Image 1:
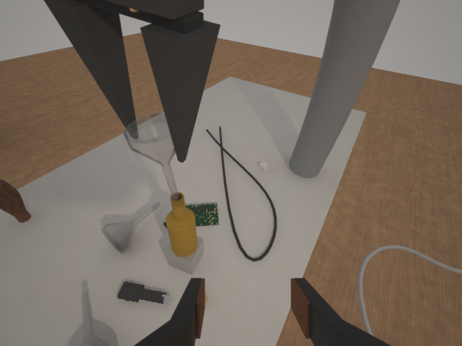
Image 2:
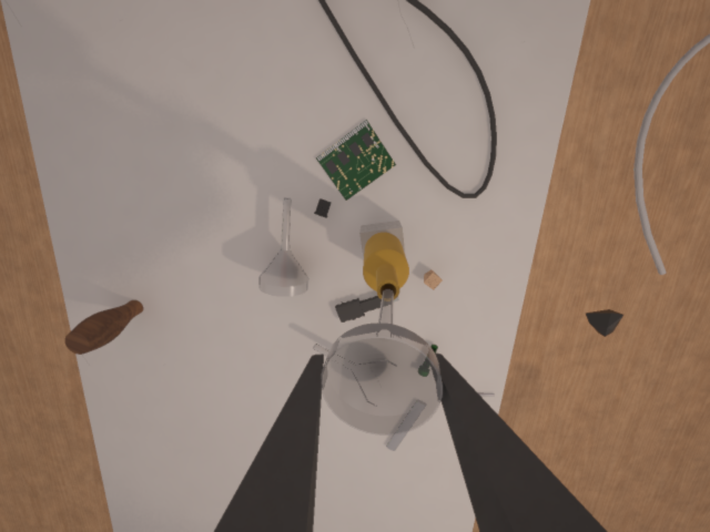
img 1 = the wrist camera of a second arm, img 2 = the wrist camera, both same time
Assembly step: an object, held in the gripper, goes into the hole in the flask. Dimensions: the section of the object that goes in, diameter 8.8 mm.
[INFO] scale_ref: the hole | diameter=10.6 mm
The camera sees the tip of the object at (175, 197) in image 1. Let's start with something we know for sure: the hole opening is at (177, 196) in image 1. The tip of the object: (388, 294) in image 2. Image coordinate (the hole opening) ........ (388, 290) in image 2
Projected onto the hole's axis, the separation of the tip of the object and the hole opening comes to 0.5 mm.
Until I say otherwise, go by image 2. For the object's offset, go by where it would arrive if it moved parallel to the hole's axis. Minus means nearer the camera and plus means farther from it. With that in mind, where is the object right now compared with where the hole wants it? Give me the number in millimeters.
+2 mm
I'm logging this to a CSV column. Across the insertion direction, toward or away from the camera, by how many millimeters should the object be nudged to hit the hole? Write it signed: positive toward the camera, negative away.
2
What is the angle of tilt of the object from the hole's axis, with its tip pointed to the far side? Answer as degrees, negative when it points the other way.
-2
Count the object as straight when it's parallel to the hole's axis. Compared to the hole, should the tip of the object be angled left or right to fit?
Left.
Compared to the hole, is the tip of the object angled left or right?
Right.
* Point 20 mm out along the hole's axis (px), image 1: (175, 183)
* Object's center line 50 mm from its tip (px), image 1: (165, 162)
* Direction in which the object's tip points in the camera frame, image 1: [0.06, 0.74, 0.67]
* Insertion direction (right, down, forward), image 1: [-0.04, 0.74, 0.67]
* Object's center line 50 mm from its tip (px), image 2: (384, 336)
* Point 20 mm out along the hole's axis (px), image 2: (389, 303)
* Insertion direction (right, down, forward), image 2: [0.04, -0.29, 0.95]
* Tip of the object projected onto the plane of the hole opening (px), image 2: (388, 293)
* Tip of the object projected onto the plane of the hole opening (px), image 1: (175, 198)
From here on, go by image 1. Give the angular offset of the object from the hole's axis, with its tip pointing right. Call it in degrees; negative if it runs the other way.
5
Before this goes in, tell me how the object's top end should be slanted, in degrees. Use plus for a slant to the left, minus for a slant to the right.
-5°
